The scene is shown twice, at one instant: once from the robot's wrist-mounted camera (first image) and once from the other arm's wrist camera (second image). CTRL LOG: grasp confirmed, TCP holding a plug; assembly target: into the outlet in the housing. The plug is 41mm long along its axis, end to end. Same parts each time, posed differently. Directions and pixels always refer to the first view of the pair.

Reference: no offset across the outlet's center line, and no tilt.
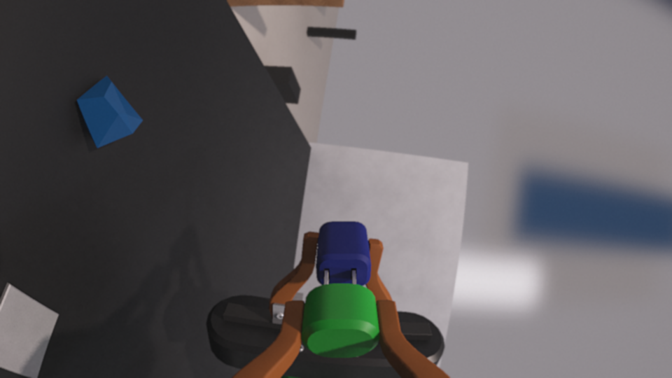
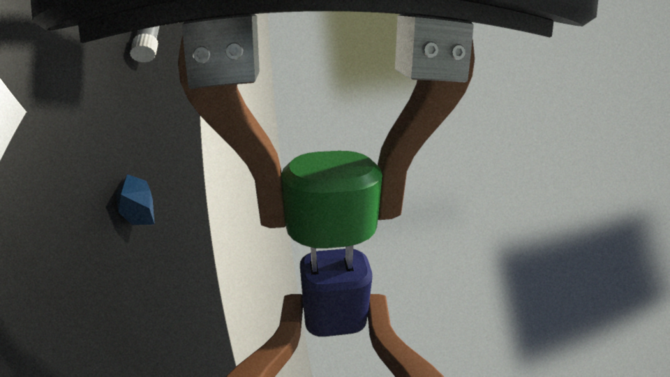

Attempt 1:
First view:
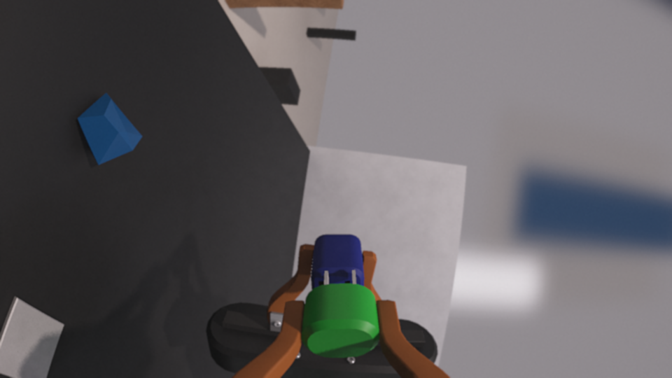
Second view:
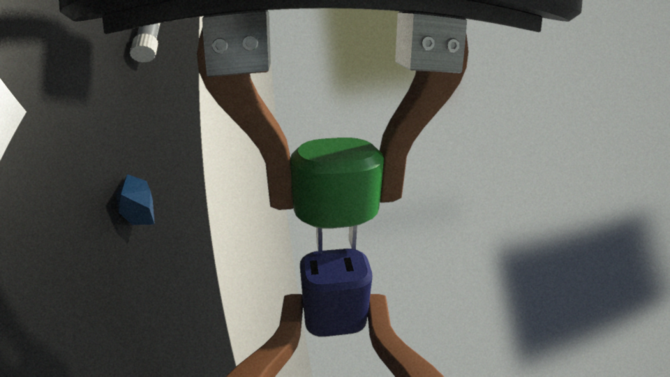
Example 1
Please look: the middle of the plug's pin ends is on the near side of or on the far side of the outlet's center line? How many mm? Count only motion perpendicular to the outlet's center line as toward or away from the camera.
9 mm to the near side
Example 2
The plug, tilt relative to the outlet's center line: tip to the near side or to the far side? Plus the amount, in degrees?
0°
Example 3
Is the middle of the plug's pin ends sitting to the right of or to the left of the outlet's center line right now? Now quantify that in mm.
3 mm right
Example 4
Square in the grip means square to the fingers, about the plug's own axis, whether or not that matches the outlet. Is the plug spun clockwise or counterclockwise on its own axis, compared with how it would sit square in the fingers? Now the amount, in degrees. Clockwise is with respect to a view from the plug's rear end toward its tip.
2° counterclockwise
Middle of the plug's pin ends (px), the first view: (340, 275)
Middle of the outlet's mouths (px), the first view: (334, 286)
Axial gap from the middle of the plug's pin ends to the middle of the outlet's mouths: 1 mm
